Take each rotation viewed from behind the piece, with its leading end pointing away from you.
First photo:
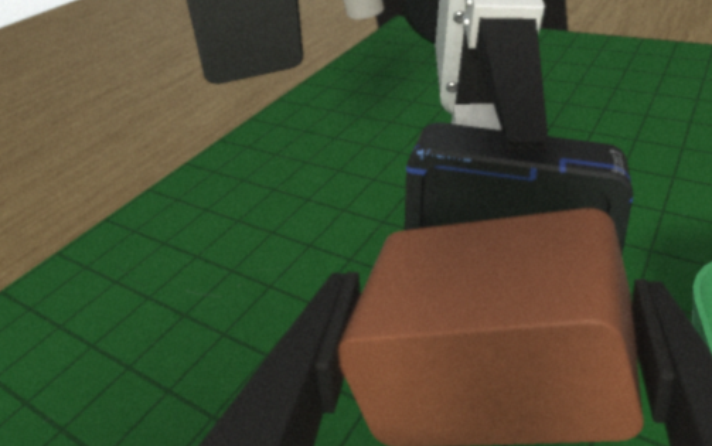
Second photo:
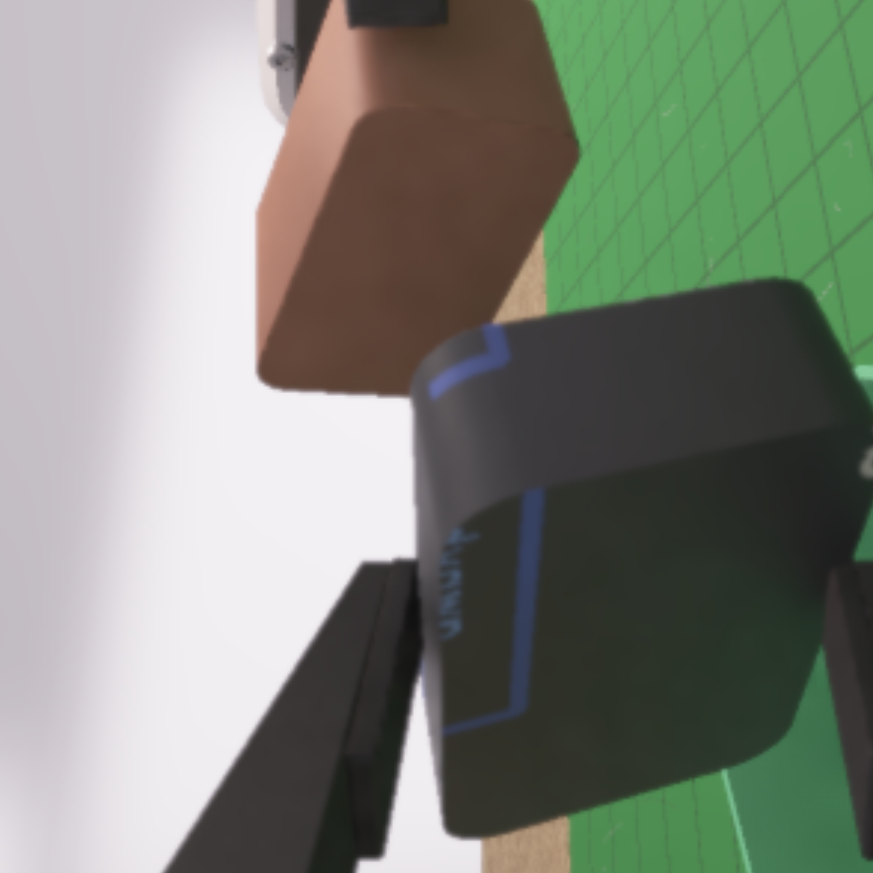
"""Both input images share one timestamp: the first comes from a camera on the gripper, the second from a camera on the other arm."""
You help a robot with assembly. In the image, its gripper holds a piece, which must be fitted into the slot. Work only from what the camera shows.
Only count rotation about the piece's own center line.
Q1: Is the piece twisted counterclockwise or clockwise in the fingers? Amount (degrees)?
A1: counterclockwise, 15.8 deg

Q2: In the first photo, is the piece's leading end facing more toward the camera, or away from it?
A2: away

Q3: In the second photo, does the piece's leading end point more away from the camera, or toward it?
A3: toward

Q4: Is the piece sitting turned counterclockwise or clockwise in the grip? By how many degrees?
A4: counterclockwise, 15.8 deg
